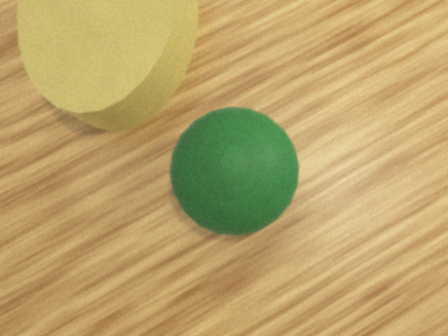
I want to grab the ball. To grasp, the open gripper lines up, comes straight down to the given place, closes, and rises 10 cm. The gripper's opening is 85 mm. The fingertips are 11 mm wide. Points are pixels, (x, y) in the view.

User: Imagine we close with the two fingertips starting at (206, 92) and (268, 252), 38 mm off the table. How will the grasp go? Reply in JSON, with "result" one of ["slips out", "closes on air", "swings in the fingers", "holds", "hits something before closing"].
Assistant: {"result": "holds"}
